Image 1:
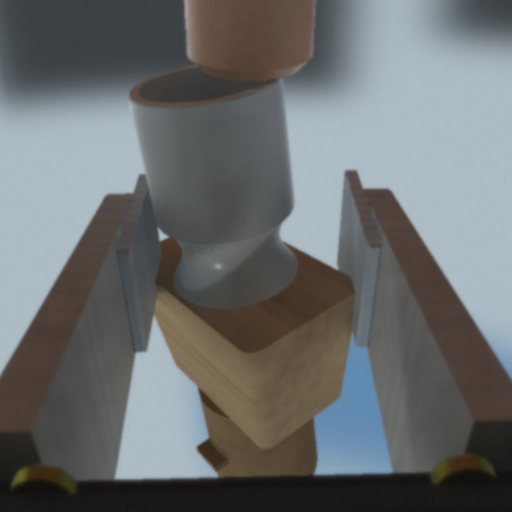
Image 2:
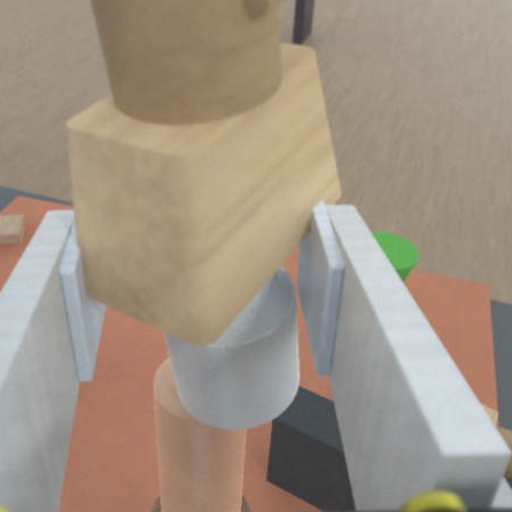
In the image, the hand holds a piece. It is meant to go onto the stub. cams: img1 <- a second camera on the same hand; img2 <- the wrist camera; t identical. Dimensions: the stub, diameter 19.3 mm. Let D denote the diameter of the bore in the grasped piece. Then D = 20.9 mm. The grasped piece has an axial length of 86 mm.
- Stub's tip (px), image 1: (250, 66)
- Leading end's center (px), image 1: (204, 81)
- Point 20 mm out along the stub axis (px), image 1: (250, 180)
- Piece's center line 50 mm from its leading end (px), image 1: (246, 333)
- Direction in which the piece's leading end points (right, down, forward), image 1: [-0.12, -0.87, -0.47]
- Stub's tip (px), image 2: (201, 375)
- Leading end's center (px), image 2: (237, 378)
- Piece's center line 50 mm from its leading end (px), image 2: (207, 156)
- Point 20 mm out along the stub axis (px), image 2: (201, 299)
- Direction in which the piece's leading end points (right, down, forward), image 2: [0.12, 0.78, 0.61]
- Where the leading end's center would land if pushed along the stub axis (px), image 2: (237, 383)
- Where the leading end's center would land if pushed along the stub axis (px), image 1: (204, 70)
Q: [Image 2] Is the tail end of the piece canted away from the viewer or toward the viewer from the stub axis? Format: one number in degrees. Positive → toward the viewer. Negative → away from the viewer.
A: +3
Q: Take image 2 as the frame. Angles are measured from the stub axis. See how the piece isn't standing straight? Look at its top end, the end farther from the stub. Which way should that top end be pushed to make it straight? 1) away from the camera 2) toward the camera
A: 1
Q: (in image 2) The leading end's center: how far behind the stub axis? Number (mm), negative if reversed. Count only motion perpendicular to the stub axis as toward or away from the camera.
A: -2.0
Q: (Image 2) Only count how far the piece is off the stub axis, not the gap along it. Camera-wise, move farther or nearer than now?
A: Farther
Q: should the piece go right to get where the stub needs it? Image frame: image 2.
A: no
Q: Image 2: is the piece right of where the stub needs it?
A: yes
